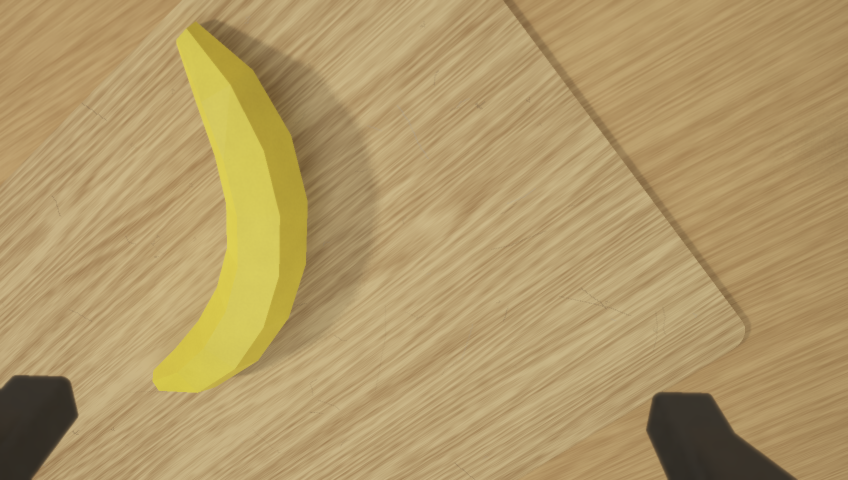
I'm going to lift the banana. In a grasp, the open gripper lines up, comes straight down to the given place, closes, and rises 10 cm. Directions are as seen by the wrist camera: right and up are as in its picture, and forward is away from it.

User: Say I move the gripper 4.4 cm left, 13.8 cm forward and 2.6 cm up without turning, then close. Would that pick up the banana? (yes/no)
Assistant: yes

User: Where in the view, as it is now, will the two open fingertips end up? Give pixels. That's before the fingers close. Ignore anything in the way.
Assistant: [150, 243] and [411, 250]

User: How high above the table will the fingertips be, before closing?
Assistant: 1.0 cm
